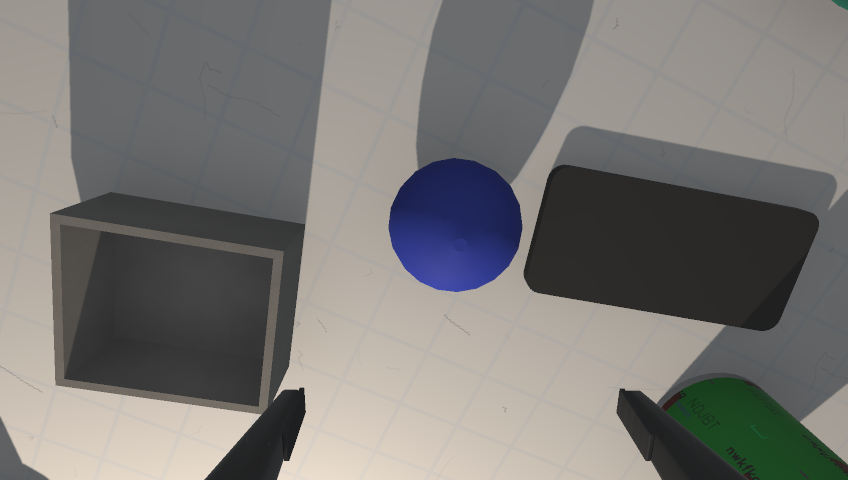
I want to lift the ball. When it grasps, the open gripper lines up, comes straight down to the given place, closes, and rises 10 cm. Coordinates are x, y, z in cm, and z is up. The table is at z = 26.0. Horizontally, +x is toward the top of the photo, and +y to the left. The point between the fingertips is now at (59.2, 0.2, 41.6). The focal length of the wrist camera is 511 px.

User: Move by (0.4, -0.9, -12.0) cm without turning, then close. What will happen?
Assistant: It's held firmly, and lifts cleanly.

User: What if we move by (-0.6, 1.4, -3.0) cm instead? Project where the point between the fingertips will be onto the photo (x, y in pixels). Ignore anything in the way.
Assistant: (400, 354)

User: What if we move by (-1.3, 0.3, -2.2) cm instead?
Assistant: (444, 394)

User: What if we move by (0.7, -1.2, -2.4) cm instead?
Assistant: (501, 317)
